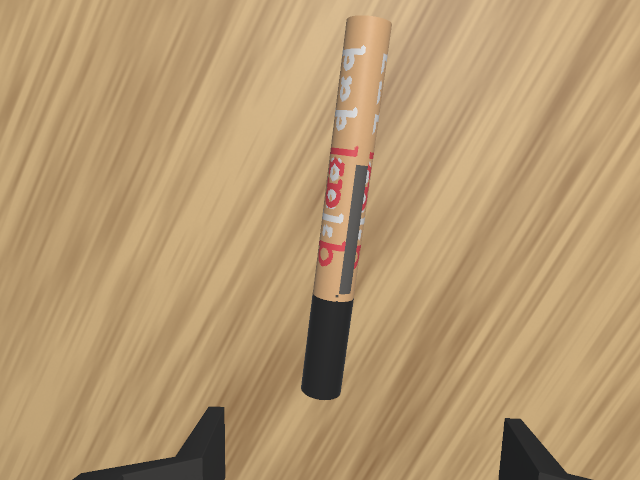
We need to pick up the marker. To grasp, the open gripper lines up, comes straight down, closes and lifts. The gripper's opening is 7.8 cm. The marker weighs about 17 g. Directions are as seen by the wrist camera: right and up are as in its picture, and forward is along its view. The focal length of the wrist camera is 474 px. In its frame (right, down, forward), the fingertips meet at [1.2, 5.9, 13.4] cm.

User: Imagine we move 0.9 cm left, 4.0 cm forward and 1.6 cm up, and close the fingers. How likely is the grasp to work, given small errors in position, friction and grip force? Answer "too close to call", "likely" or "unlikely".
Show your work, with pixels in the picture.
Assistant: Open fingertips: [222, 352] and [434, 360]
Their height above the table: 2.1 cm
Way in: clear.
Between the pads: nothing. They close 0.5 cm short of it.
Answer: unlikely
